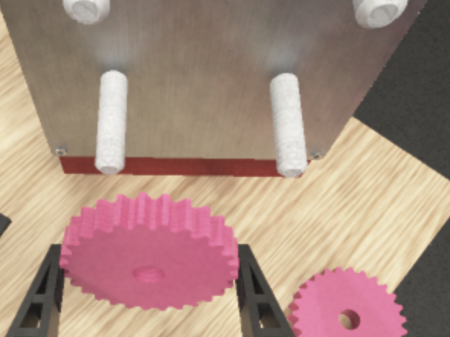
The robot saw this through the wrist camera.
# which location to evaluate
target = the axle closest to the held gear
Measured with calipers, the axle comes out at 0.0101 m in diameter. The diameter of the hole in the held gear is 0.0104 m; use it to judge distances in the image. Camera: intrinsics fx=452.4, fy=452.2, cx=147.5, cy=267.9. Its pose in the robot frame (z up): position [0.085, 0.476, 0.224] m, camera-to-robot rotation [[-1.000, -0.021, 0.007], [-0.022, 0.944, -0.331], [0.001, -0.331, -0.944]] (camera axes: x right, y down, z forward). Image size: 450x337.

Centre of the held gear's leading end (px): (150, 246)
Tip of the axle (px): (109, 170)
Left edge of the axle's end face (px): (100, 170)
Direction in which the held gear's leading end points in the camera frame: [0.06, -0.87, 0.49]
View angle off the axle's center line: 59 degrees
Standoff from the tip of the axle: 30 mm
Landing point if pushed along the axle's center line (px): (151, 163)
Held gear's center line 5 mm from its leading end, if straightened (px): (150, 261)
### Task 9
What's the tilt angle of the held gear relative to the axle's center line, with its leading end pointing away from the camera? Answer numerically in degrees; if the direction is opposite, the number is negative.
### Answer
+10
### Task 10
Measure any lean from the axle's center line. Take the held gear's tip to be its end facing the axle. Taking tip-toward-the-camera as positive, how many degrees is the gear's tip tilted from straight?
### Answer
-10 degrees
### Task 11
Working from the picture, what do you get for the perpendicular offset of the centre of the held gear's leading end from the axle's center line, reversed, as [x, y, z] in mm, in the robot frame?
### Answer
[14.7, 0.1, -4.6]
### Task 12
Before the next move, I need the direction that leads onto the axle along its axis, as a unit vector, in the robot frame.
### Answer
[0.01, -1.00, 0.00]
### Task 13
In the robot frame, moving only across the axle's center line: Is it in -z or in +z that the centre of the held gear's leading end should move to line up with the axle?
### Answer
-z
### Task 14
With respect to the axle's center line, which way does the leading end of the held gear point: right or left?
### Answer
Right
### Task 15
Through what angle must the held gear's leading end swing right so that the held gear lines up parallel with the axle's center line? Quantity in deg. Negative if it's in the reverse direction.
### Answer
-3
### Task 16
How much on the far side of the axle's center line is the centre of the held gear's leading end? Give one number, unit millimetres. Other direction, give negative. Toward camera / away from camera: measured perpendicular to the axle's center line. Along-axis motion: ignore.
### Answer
-5
